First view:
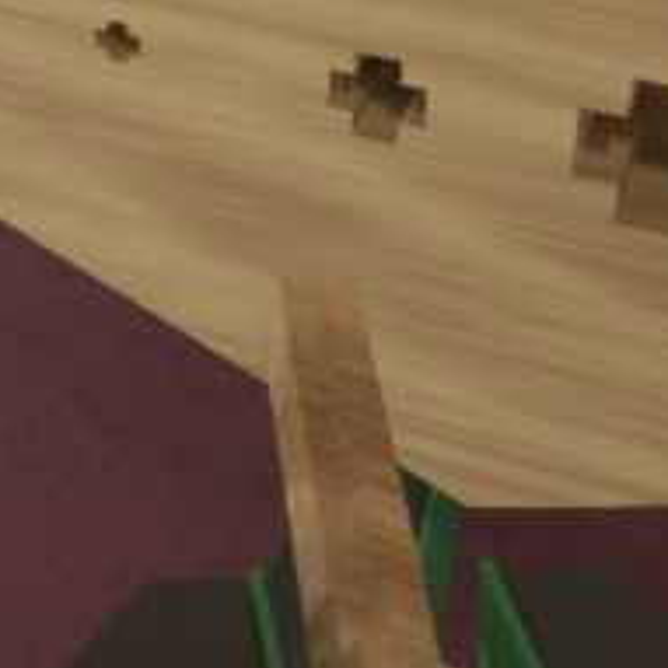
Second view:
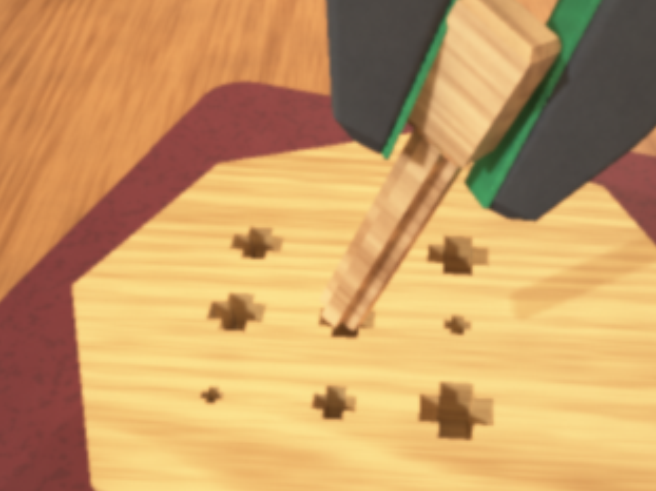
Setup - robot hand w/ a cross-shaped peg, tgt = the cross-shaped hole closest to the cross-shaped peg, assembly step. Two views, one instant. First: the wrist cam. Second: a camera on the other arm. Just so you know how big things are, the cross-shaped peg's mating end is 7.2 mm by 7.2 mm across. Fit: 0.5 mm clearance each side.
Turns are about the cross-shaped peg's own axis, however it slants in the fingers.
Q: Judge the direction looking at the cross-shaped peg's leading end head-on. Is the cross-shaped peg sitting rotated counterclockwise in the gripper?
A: Yes
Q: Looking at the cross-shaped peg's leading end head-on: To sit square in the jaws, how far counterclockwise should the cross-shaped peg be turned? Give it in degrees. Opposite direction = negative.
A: -30.4
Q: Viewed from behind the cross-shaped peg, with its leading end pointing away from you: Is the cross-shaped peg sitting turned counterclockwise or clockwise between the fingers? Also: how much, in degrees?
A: Clockwise, 30.4 degrees
